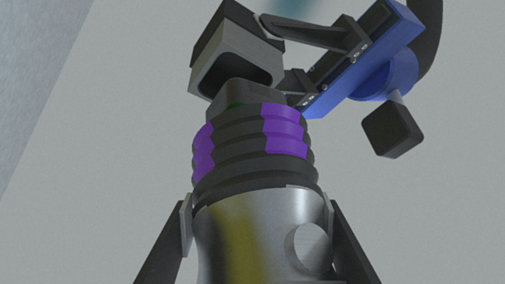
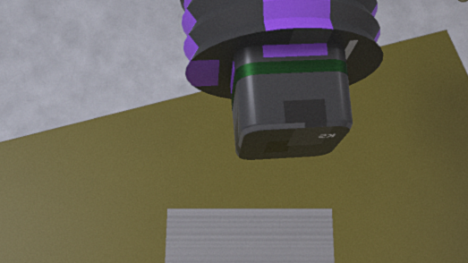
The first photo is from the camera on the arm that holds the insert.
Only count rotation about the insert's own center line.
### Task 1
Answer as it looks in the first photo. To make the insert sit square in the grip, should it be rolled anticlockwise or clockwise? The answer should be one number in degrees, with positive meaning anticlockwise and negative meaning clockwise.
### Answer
30.3
